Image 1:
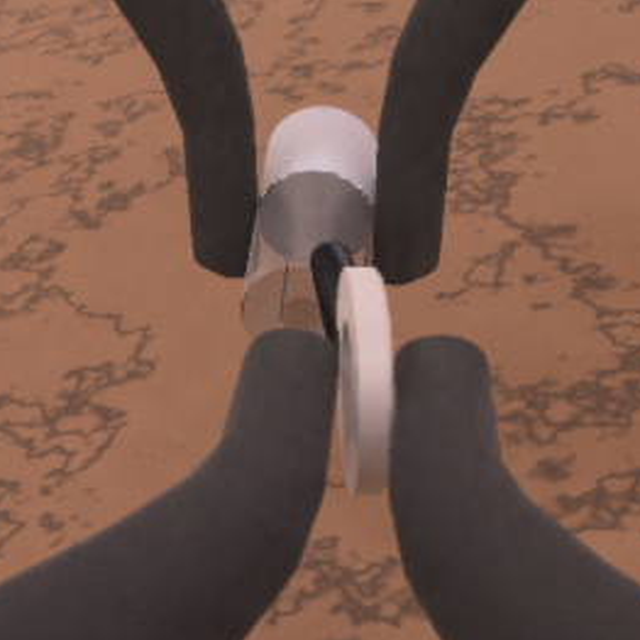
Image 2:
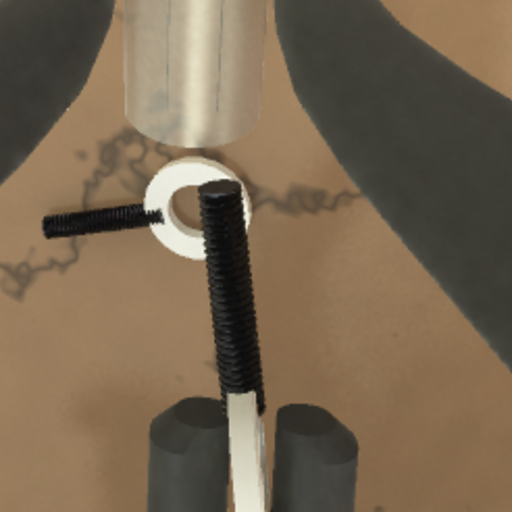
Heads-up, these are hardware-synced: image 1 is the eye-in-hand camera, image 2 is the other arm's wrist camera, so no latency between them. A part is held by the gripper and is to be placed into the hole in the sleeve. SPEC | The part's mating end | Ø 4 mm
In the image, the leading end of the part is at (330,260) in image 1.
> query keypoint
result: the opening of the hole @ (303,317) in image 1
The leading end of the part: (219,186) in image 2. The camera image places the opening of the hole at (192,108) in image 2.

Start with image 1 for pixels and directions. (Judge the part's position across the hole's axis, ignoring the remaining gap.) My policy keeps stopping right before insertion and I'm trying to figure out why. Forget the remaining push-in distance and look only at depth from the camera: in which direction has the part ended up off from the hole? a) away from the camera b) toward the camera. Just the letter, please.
b

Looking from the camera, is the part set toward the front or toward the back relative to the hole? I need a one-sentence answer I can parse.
It is set toward the front.

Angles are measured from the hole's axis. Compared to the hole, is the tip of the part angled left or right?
Left.

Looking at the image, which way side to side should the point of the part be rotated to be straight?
Right

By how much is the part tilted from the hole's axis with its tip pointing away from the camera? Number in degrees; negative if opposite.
+19

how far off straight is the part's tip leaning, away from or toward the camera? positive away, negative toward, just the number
+19°

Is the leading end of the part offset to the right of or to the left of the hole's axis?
Right
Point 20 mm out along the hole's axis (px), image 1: (285,465)
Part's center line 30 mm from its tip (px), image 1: (368,402)
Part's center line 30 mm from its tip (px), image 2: (254,501)
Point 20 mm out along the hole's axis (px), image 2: (186,272)
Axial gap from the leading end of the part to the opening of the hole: 2.1 mm
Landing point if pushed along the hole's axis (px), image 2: (220,166)
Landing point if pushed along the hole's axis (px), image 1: (331,245)
